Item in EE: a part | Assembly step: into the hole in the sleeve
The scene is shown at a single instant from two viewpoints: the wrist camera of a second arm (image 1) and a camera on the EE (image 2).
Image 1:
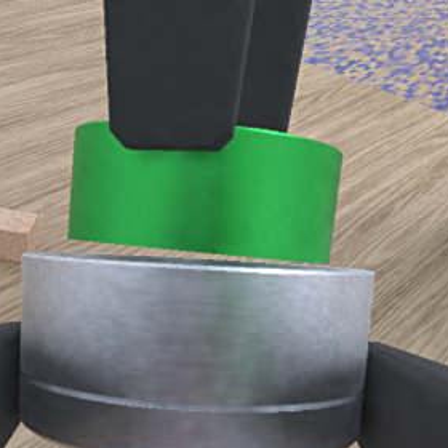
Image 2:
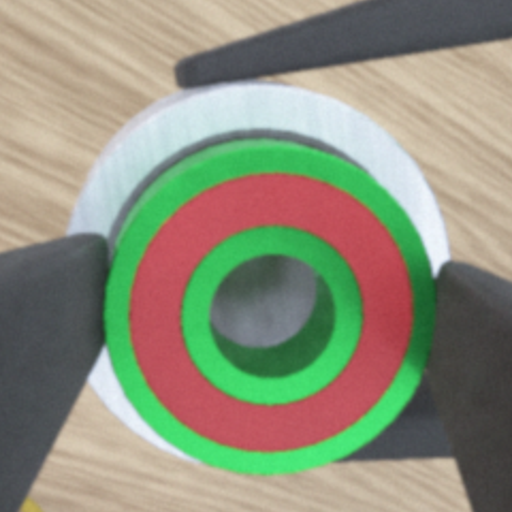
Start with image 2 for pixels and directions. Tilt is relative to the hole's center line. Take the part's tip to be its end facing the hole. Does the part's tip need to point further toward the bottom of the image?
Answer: No
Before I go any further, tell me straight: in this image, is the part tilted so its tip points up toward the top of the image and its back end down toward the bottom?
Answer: No
